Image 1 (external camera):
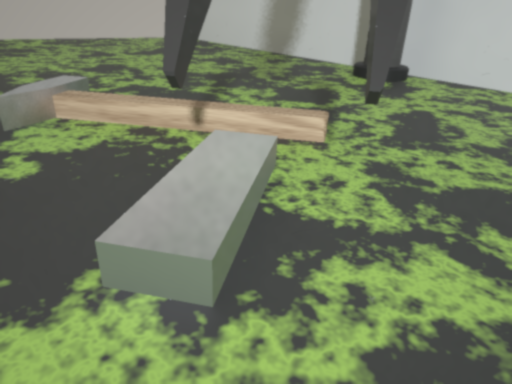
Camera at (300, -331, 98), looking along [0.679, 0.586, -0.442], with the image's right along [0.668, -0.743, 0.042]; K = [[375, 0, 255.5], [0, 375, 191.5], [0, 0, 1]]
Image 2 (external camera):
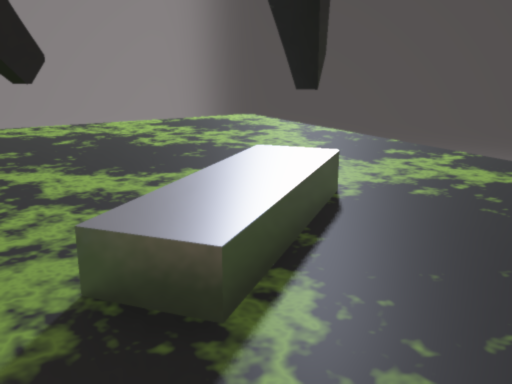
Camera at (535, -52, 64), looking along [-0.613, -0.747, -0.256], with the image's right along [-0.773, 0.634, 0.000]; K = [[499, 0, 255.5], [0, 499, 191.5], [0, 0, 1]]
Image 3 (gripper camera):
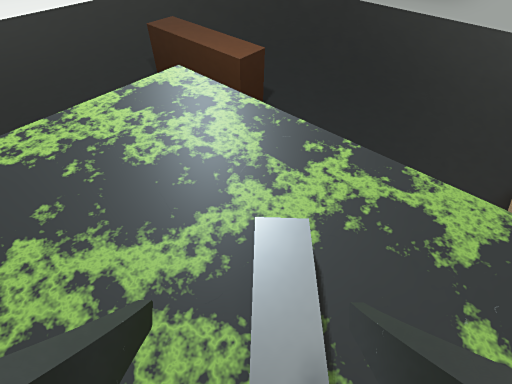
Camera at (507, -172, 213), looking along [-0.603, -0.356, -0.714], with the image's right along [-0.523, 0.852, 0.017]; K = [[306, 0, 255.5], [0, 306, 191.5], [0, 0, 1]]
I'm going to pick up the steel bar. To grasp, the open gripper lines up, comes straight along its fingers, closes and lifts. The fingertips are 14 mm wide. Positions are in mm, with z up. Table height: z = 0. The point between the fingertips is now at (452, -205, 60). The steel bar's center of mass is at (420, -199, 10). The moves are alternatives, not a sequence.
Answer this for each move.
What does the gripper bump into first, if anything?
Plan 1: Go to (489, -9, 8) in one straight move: The hammer
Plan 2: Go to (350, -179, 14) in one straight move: The steel bar
